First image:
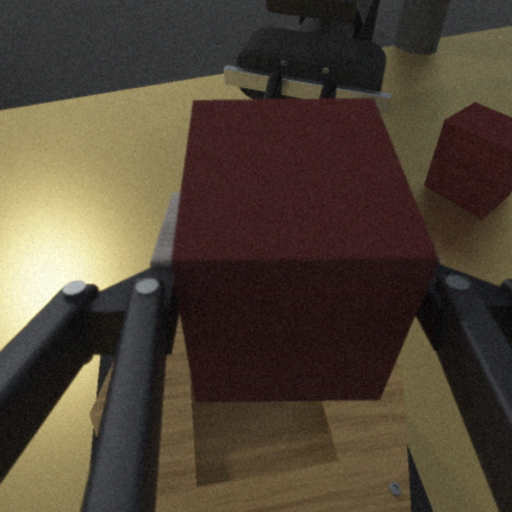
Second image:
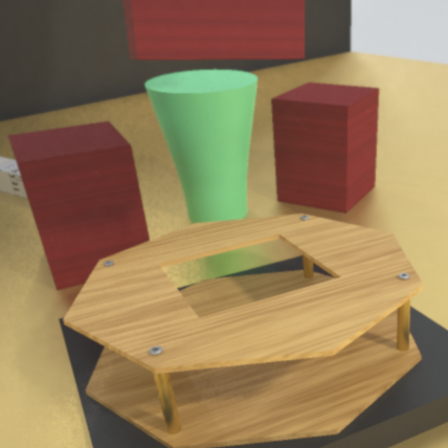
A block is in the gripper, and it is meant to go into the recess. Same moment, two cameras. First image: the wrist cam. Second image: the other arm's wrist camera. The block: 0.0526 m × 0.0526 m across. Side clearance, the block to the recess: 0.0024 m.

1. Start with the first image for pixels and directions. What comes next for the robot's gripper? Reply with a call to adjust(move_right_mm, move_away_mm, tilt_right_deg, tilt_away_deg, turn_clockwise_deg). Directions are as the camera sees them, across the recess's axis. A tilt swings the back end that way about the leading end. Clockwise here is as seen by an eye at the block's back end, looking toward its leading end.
adjust(-2.8, 8.0, 4, 4, -9)
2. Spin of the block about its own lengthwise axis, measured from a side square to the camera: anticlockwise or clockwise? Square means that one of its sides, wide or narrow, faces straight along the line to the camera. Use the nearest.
anticlockwise
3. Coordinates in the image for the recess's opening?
[256, 393]
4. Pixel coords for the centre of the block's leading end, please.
[280, 311]
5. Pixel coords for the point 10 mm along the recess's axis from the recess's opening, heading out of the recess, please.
[258, 382]
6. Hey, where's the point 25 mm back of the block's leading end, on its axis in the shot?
[283, 267]
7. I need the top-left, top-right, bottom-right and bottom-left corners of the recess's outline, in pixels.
[187, 336], [301, 322], [339, 461], [196, 486]
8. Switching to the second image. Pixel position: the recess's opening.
[245, 270]
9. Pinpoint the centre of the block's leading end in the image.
[211, 58]
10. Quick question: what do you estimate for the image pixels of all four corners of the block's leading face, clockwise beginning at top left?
[130, 58], [264, 57], [304, 58], [138, 59]
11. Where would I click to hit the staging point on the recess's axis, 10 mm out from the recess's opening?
[242, 247]
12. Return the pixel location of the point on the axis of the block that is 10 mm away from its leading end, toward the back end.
[208, 26]
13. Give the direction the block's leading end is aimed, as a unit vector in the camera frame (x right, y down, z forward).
[0.00, 0.91, 0.42]
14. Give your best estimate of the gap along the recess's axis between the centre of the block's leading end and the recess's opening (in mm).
78.6
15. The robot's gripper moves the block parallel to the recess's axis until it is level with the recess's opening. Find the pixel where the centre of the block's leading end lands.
[239, 262]
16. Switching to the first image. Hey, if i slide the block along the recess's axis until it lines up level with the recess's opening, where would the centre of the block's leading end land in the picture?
[258, 414]
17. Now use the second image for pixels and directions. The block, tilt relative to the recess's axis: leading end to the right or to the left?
left
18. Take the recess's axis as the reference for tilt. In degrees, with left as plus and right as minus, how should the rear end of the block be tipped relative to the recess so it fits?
+4.1°
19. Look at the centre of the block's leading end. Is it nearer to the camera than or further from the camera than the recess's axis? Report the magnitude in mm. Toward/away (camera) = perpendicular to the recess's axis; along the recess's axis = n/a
8.2 mm further
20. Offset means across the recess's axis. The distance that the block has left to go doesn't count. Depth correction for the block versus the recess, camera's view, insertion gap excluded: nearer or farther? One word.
nearer
